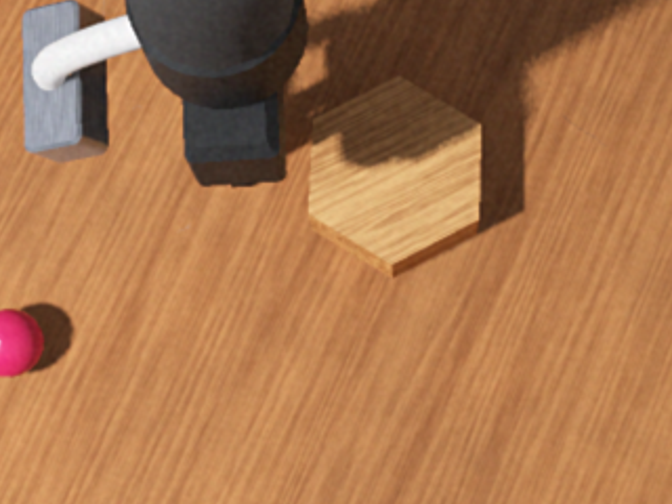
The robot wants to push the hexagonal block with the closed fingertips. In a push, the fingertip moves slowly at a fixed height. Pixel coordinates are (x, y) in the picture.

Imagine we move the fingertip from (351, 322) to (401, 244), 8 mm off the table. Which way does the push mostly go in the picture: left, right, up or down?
up

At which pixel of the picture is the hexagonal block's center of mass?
(395, 177)

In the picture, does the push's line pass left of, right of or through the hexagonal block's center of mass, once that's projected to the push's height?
Right of it

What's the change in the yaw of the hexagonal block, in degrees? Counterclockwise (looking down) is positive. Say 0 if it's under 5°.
14
